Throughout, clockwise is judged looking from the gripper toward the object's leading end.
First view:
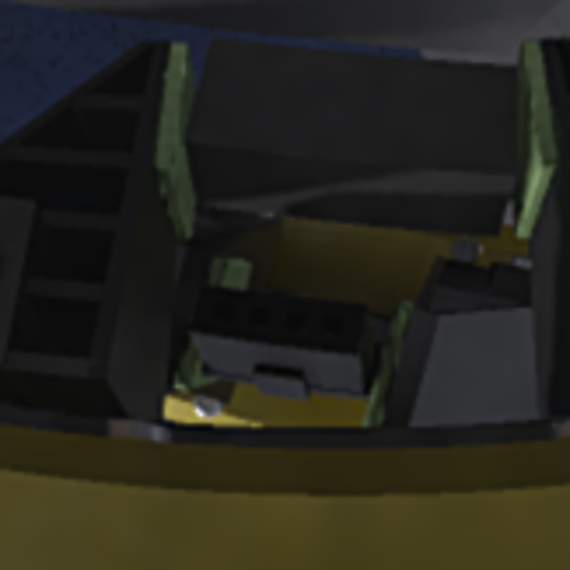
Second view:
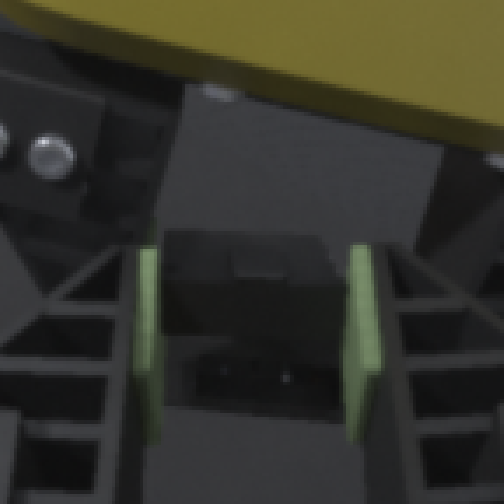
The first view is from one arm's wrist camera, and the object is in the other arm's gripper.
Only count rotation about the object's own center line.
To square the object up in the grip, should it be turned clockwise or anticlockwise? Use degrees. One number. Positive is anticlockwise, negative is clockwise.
6
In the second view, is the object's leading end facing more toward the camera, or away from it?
away
